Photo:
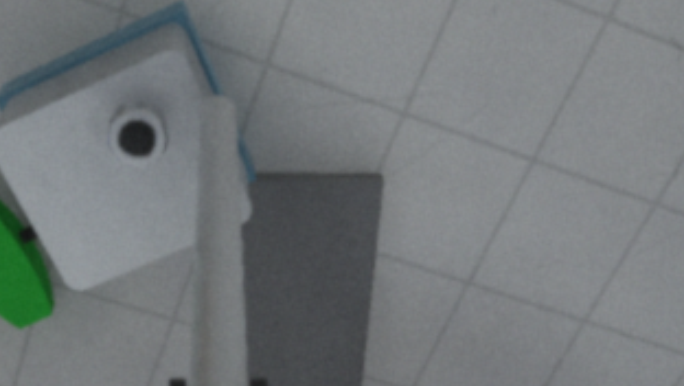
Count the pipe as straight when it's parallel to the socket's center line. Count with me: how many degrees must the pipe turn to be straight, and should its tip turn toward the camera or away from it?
4 degrees, away from the camera.
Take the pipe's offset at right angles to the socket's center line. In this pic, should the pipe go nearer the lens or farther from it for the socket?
Farther
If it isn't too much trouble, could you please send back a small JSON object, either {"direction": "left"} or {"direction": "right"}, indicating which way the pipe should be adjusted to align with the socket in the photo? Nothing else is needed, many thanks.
{"direction": "left"}
